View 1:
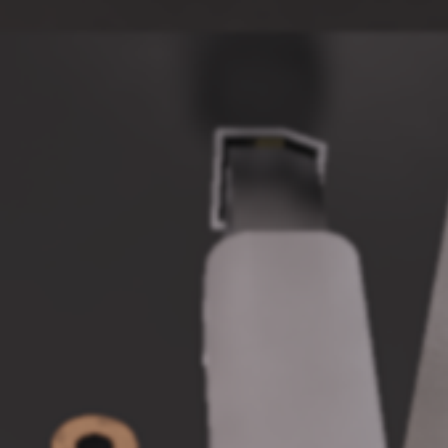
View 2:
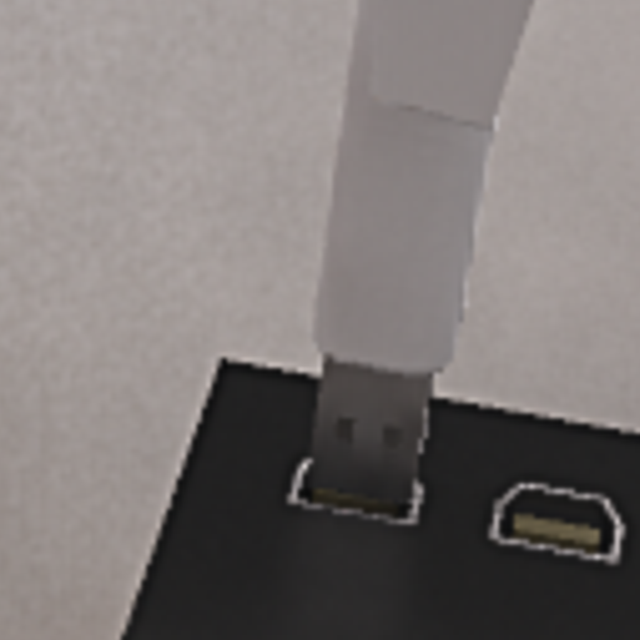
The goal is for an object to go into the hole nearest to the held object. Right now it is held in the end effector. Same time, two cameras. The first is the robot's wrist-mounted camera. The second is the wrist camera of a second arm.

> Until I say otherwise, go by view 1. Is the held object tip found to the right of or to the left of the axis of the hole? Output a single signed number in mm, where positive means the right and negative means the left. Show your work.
Tip at (270, 188), hole at (268, 179)
Gap along the axis ≈ 0.9 mm
Pushed straight in, it lands at (269, 181)
Its miss has a component of 1.6 px to the right
Scale that way ≈ 12.28 px/mm
Offset = 1.6 / 12.28 = 0.1 mm
Answer: 0.1
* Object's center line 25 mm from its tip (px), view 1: (290, 400)
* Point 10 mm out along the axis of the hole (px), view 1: (275, 257)
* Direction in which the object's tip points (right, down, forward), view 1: [0.00, -0.77, 0.63]
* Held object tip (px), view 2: (364, 473)
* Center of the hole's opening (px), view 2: (359, 484)
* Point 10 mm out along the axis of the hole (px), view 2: (377, 369)
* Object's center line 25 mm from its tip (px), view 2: (410, 175)
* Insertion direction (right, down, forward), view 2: [-0.10, 0.81, 0.57]
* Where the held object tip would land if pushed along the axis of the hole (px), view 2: (362, 483)
